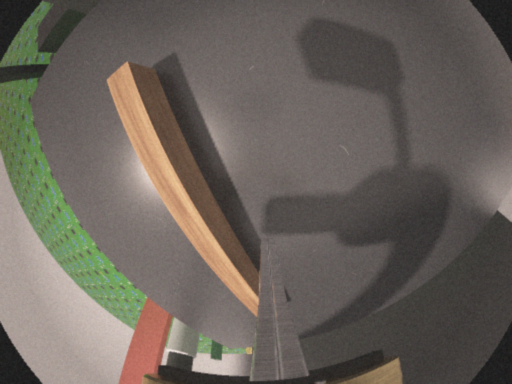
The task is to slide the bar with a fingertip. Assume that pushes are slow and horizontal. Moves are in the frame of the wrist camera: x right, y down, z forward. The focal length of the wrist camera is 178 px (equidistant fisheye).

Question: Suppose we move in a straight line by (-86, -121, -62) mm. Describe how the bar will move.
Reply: It slides along with almost no turn.
